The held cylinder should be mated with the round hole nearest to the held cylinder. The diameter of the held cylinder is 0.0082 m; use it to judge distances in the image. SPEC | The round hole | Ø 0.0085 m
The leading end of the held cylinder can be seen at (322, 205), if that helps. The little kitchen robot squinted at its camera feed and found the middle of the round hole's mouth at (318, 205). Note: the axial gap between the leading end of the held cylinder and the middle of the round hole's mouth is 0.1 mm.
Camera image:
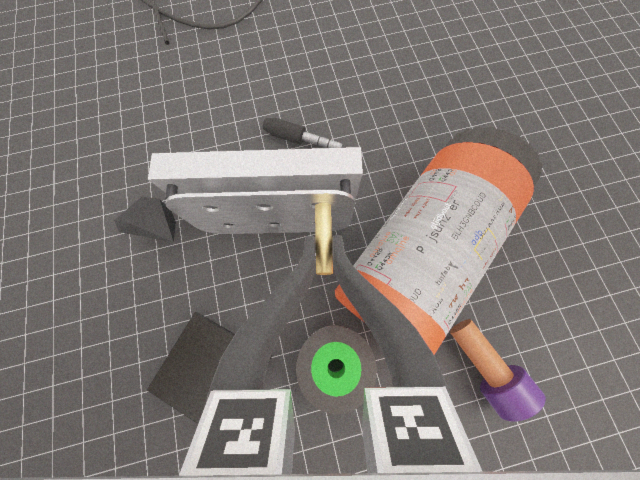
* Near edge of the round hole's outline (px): (318, 202)
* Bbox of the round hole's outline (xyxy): [310, 202, 326, 208]
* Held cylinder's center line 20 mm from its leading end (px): (323, 243)
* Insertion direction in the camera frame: [-0.02, -0.96, 0.27]
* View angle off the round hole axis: 67°
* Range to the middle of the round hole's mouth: 14.2 cm
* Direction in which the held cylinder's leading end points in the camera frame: [-0.02, -0.96, 0.27]
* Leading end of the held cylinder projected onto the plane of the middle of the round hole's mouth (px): (322, 205)
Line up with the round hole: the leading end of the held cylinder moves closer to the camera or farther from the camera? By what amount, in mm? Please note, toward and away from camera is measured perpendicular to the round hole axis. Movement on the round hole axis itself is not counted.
0.2 mm farther
